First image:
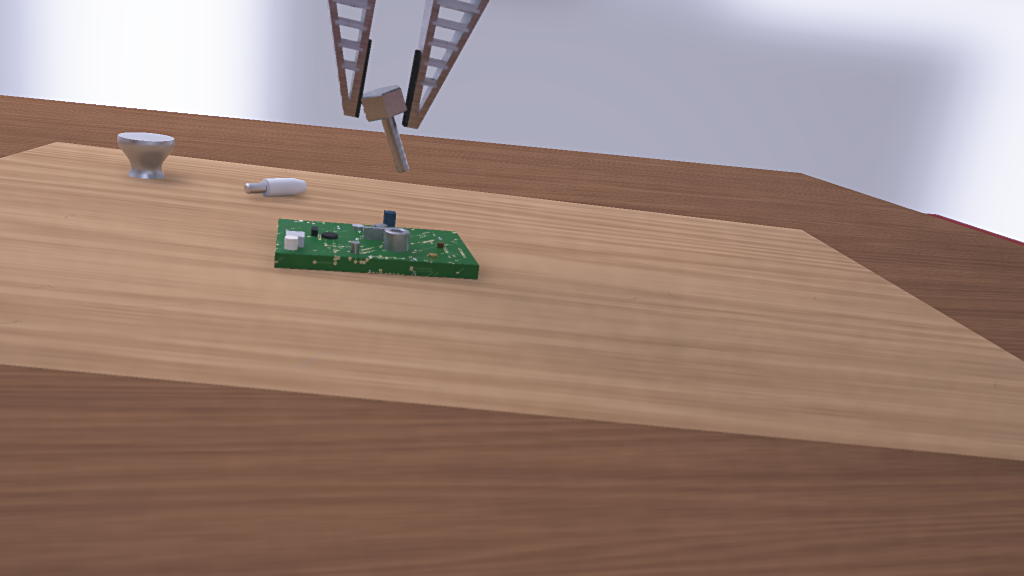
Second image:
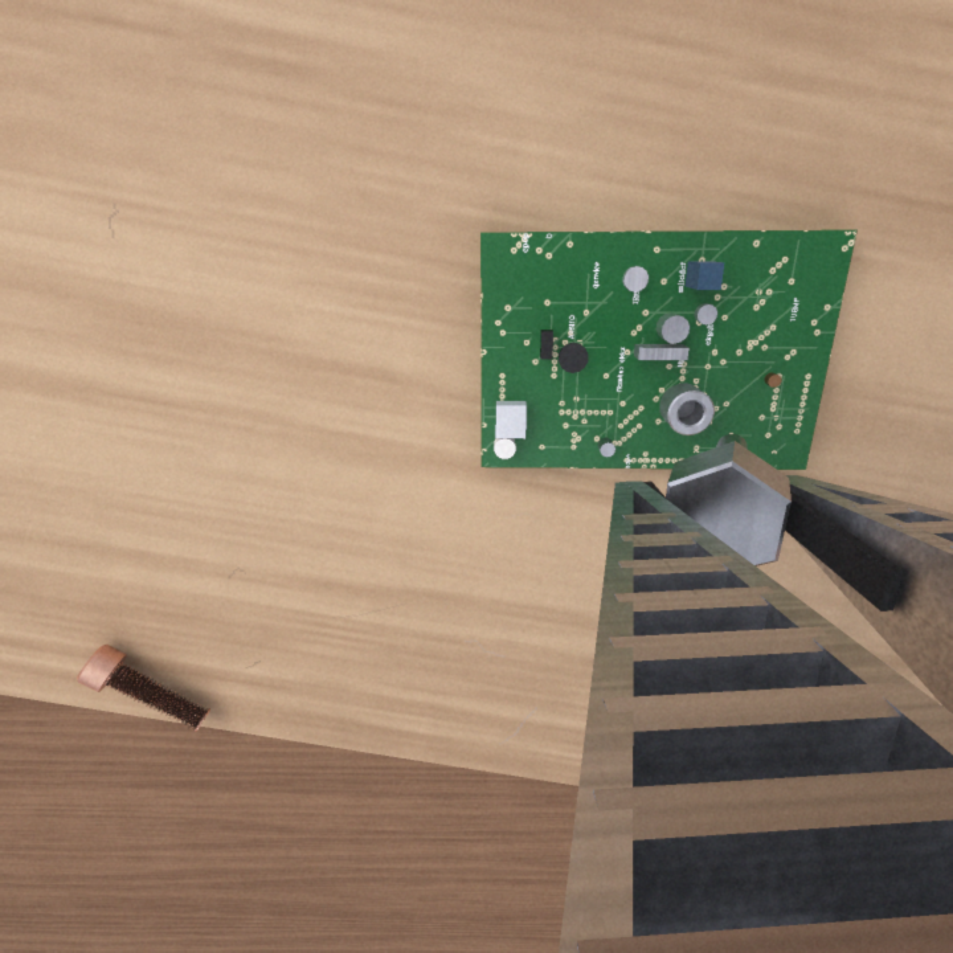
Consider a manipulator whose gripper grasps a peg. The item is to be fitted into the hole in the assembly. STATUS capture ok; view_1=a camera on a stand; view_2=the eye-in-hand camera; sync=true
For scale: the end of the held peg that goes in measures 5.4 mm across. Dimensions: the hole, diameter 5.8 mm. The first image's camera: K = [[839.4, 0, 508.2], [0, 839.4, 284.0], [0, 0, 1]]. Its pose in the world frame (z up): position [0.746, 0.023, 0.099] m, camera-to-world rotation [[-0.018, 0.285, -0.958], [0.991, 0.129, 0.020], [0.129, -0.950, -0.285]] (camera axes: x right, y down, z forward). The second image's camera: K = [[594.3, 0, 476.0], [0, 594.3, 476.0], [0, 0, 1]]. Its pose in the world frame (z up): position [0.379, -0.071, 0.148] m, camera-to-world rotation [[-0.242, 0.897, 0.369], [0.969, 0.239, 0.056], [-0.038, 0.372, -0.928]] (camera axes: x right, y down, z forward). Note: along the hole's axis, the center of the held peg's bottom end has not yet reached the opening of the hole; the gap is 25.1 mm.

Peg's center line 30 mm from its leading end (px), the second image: (723, 513)
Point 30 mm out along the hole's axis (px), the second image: (740, 458)
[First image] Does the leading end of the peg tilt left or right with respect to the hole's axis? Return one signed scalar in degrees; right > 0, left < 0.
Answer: 21
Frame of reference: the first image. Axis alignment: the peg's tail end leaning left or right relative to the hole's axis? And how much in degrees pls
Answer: Left, 21°
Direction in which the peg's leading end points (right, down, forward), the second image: [0.40, -0.37, 0.84]
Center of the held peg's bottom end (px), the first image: (403, 170)
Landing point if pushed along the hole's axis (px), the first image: (397, 229)
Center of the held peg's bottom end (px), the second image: (732, 446)
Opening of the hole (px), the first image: (397, 230)
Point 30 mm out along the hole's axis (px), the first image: (404, 159)
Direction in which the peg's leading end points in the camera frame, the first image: [0.23, 0.89, 0.39]
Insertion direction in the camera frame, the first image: [-0.13, 0.95, 0.28]
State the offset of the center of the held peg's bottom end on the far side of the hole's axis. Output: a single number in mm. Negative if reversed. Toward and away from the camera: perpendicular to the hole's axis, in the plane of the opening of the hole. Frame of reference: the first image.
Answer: 0.6
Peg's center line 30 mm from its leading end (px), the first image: (381, 99)
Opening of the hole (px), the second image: (691, 413)
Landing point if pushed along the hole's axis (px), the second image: (692, 411)
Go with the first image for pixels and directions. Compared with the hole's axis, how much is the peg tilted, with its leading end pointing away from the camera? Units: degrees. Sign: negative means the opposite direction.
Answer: 5
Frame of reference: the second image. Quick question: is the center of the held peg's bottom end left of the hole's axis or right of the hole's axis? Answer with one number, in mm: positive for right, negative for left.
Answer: 0.1
